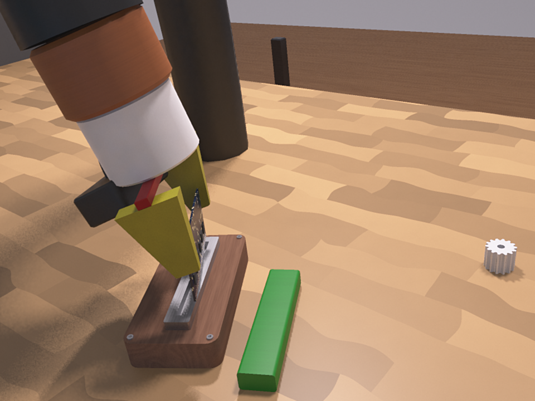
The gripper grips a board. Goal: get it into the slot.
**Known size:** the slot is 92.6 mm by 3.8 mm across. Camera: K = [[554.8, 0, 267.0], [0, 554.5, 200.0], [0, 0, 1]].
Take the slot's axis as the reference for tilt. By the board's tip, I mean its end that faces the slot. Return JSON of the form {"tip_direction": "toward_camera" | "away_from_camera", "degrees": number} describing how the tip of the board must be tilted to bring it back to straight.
{"tip_direction": "away_from_camera", "degrees": 2}

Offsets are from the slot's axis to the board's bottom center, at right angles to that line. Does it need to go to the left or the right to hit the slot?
left

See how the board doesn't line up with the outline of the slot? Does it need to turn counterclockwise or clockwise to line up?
clockwise
